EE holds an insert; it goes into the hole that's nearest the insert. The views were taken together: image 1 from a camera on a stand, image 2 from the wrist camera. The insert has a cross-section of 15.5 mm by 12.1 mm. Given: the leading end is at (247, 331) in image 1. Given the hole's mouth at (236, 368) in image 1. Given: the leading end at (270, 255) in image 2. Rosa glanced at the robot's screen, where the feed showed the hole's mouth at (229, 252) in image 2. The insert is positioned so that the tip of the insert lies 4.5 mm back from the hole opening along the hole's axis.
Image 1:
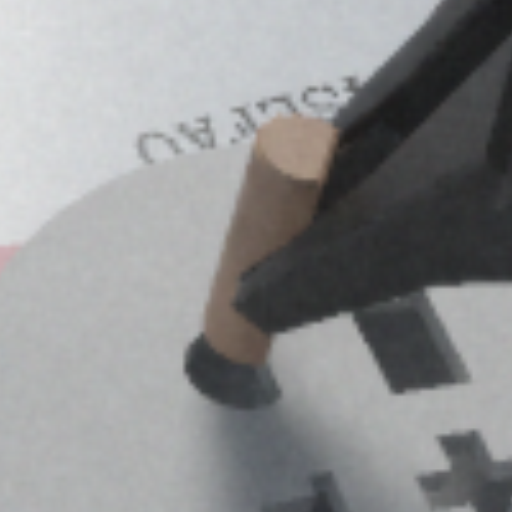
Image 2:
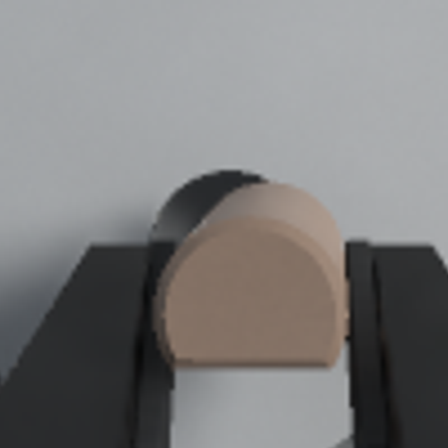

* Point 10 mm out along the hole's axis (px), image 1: (247, 328)
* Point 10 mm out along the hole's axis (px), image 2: (227, 260)
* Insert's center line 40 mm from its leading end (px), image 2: (253, 305)
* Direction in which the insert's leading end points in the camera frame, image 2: [0.04, 0.04, 1.00]
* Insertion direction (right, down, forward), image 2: [0.01, 0.06, 1.00]
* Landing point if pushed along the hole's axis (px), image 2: (270, 251)
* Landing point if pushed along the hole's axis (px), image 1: (242, 349)
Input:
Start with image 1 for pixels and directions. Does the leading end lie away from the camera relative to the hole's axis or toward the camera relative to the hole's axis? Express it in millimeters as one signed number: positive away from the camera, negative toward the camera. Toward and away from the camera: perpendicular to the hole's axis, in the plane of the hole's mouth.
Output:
4.3
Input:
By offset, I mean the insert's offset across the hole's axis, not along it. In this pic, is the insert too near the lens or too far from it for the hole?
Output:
Too far
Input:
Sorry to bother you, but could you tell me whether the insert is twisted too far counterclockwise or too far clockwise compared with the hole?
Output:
Clockwise
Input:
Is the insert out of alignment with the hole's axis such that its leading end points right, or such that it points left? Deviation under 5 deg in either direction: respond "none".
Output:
none
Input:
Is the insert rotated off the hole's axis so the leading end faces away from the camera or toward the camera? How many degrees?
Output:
Away, 2 deg
